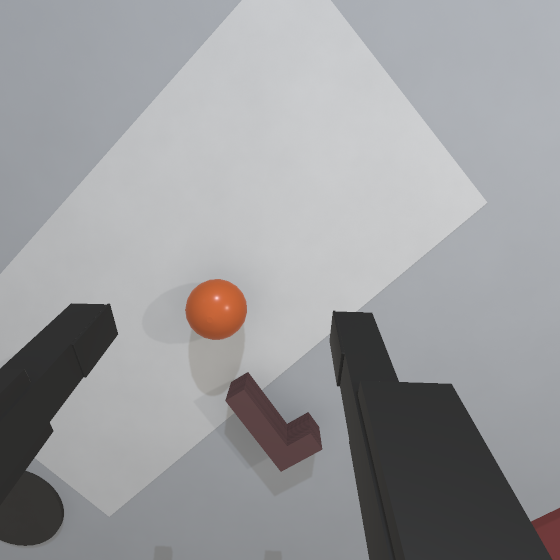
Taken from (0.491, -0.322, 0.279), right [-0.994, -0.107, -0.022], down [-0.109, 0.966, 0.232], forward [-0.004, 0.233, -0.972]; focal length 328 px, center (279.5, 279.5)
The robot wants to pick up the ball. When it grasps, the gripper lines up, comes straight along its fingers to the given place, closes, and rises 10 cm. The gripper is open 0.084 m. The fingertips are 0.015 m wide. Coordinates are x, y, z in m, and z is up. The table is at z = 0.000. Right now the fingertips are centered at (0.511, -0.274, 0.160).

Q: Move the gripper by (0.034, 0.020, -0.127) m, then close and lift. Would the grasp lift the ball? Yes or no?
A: No

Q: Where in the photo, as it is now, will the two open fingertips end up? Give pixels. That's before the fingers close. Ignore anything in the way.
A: (154, 281) and (262, 284)

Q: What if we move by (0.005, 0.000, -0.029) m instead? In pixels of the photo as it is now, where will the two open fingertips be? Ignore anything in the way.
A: (135, 296) and (312, 302)

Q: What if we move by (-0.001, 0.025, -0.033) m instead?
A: (150, 343) and (317, 349)

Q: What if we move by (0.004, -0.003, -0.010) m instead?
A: (117, 301) and (319, 307)
